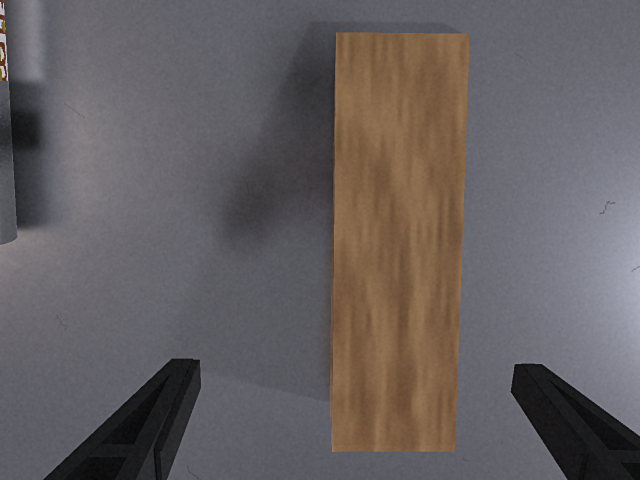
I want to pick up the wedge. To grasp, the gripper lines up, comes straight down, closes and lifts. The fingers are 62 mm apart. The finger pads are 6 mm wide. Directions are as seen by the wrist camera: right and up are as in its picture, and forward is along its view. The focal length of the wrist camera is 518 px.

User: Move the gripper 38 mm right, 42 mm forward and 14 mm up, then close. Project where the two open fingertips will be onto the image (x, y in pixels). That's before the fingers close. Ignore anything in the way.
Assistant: [370, 284] and [589, 287]

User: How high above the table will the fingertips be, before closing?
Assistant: 3 mm

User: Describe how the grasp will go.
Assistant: A finger hits the wedge on the way in.

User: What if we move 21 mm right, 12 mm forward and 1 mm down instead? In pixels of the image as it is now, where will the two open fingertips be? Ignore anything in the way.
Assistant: [310, 362] and [587, 366]

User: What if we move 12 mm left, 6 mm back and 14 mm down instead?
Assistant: [127, 456] and [459, 460]

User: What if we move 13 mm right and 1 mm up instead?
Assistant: [266, 369] and [576, 374]
